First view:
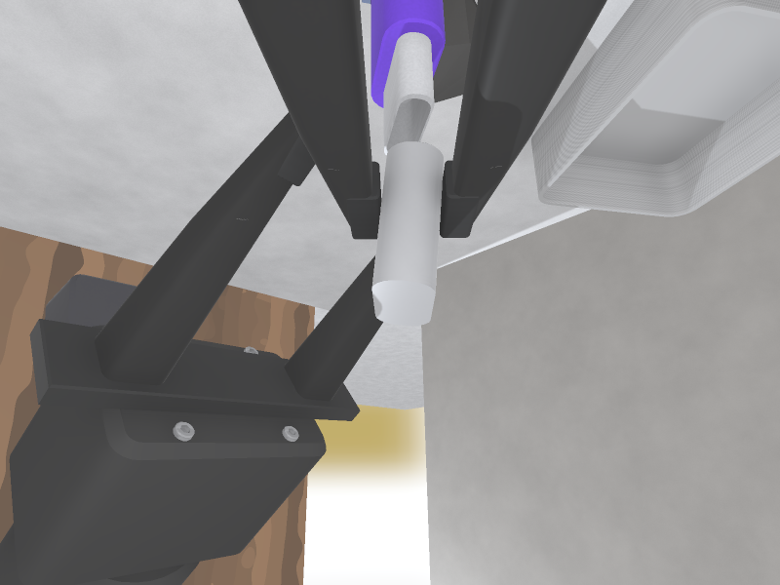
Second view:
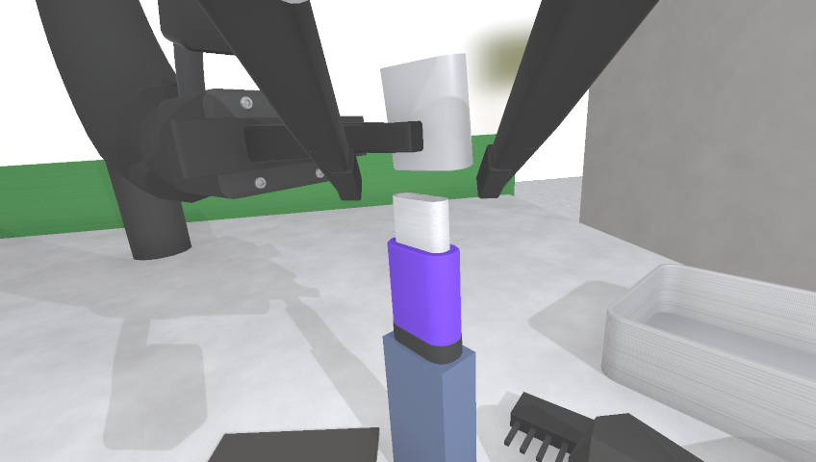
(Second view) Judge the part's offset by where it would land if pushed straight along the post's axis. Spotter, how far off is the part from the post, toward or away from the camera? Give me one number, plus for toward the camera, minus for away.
+1.7 mm
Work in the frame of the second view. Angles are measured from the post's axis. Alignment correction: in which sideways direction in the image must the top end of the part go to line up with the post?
Right
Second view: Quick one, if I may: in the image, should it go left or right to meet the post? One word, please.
left
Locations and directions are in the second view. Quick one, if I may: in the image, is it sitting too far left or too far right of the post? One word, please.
right
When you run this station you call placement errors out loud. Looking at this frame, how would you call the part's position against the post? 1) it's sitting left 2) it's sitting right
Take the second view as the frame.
2
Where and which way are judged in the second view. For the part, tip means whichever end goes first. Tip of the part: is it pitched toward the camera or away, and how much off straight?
Away, 4.4°
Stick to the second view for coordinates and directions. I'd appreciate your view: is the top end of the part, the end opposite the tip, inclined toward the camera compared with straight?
Yes
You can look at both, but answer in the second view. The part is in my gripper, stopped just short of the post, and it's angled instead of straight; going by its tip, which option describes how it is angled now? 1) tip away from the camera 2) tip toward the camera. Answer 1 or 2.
1
